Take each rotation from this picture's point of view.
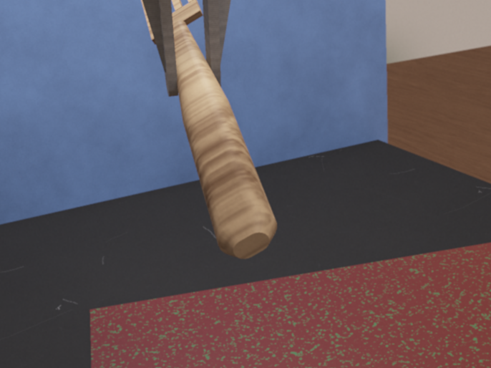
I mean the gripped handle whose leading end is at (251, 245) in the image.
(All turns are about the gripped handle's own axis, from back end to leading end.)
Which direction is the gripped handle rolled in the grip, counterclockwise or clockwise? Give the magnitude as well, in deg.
counterclockwise, 28°
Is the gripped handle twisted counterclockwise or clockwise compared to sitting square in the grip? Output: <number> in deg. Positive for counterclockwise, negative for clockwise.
28
